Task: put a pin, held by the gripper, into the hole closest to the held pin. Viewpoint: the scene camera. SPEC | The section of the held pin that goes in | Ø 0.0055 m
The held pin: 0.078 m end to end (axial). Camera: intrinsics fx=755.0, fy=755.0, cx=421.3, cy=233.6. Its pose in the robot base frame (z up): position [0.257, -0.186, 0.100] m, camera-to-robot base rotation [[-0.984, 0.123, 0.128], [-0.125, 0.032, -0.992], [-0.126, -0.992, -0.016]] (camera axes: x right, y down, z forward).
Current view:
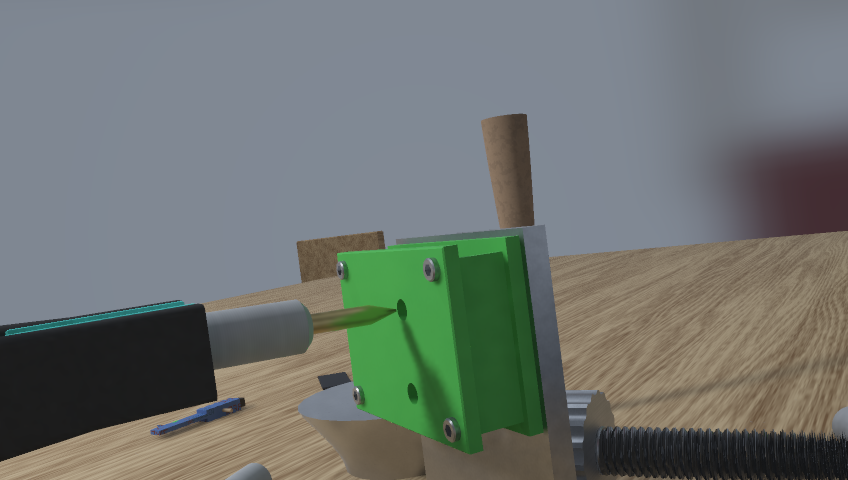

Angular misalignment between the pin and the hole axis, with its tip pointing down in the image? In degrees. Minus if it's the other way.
1

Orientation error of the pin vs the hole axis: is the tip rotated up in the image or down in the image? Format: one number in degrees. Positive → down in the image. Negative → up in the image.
1

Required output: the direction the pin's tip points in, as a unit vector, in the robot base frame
[-0.80, -0.60, -0.02]

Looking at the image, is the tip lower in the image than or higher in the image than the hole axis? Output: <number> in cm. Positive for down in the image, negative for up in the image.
-0.02

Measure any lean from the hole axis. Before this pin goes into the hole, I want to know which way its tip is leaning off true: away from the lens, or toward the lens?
Away from the lens

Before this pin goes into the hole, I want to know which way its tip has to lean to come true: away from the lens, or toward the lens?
Toward the lens

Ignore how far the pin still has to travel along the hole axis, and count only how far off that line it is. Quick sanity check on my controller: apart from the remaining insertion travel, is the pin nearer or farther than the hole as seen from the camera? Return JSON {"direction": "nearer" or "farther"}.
{"direction": "farther"}
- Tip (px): (395, 310)
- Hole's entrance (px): (401, 309)
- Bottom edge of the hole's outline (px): (403, 320)
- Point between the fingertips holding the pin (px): (195, 346)
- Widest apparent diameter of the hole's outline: 22 px
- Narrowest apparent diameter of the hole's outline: 9 px
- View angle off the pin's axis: 63°
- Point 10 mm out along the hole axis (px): (369, 316)
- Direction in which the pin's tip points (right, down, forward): [0.86, -0.10, 0.50]
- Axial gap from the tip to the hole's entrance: 0.09 cm
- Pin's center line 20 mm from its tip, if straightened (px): (328, 322)
